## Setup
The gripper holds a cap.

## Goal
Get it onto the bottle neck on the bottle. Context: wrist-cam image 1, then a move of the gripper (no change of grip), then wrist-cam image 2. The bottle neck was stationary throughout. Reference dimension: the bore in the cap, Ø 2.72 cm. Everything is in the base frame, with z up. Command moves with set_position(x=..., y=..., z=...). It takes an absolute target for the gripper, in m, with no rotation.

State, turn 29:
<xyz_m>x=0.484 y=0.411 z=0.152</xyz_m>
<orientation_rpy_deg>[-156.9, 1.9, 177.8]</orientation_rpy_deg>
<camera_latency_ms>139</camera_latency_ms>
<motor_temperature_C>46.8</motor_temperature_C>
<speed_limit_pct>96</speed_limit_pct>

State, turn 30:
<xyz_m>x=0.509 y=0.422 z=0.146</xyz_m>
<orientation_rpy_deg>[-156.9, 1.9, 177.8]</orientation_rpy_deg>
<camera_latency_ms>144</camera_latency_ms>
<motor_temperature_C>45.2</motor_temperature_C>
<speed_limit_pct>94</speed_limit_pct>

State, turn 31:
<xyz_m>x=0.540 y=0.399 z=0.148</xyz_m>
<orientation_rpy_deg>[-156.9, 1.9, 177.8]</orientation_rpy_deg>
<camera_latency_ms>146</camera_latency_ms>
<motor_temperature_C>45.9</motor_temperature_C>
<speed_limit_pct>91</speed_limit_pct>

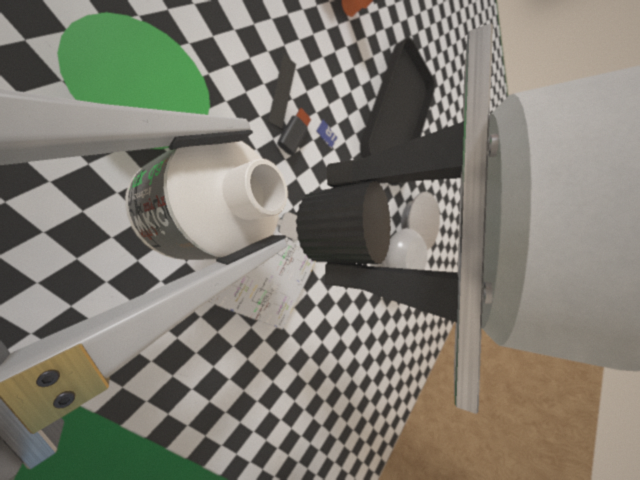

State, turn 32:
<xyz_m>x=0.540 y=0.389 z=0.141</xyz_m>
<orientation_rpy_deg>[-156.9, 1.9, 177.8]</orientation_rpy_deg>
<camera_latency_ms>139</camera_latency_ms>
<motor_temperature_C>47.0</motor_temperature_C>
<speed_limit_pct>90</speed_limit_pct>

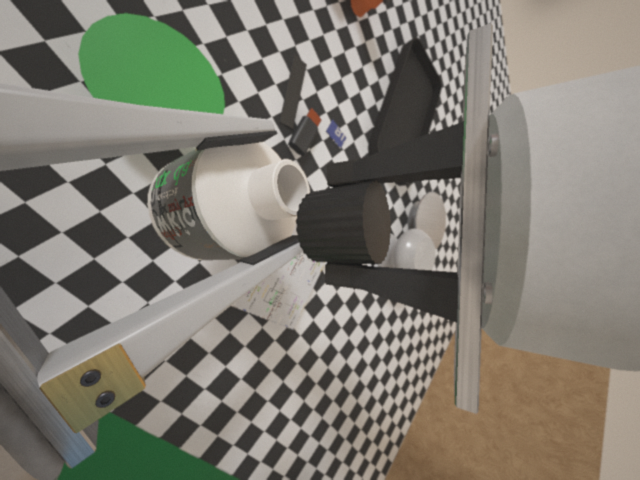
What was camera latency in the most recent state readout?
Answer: 139 ms
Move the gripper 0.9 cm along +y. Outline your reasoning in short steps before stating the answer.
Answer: Now at x=0.540 y=0.389 z=0.141
Move by x=0.000 y=0.009 z=0.000
x: 0.540 + 0.000 = 0.540
y: 0.389 + 0.009 = 0.398
z: 0.141 + 0.000 = 0.141
=> set_position(x=0.540, y=0.398, z=0.141)
